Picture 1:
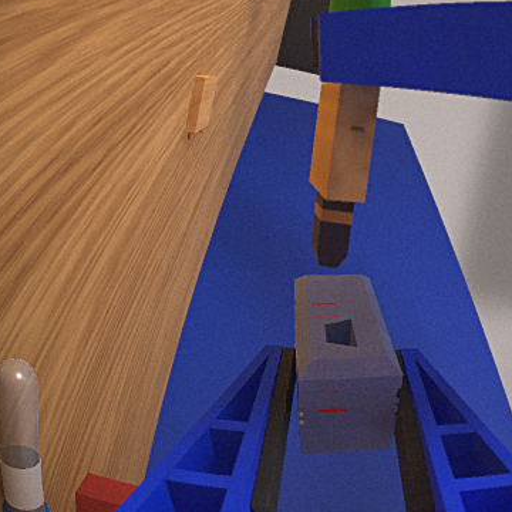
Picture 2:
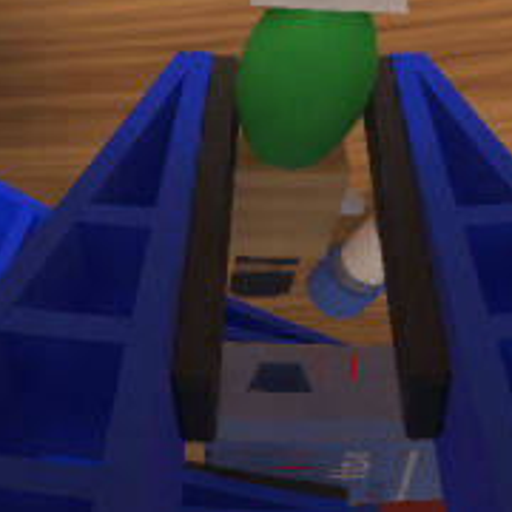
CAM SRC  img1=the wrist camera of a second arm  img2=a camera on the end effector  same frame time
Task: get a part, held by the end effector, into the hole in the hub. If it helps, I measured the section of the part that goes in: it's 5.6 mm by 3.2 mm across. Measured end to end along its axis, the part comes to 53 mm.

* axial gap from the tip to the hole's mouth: 1.18 cm
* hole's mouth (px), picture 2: (280,377)
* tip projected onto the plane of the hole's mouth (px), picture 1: (323,345)
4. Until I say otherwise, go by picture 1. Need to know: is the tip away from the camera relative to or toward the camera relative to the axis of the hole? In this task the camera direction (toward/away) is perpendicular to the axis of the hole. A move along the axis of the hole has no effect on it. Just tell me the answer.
toward
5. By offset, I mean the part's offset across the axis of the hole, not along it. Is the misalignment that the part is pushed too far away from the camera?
No
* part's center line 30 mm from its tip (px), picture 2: (309,62)
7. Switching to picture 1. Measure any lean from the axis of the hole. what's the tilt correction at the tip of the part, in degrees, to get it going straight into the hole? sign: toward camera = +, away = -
-7°
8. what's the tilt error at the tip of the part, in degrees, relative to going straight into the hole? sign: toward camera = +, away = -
+7°
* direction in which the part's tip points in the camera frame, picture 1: [-0.13, 0.97, 0.19]
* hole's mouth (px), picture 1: (339,332)
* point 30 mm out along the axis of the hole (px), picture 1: (350,98)
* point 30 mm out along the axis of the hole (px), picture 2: (292,170)
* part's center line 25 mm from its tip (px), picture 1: (354,38)
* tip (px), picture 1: (325,262)
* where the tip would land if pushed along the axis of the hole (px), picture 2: (253,358)
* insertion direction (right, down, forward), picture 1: [-0.05, 0.95, 0.32]
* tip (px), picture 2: (254,289)
